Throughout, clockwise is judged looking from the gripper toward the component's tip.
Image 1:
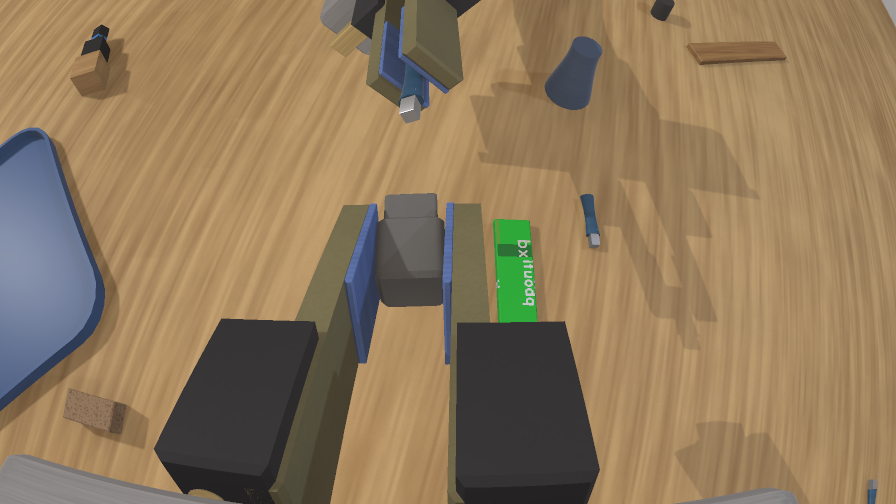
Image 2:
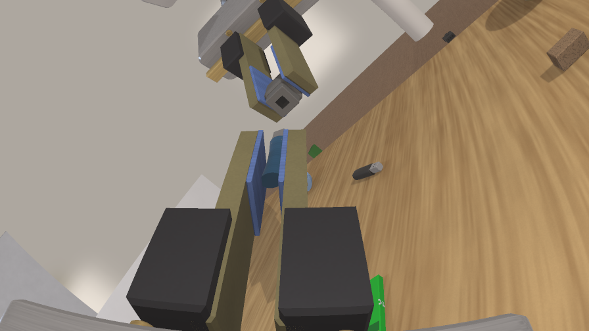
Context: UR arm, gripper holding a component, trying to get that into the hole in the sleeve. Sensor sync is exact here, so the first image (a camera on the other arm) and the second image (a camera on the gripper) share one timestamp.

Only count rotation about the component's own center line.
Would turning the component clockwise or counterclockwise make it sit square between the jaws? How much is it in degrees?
21.7° clockwise

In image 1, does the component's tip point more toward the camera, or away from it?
toward
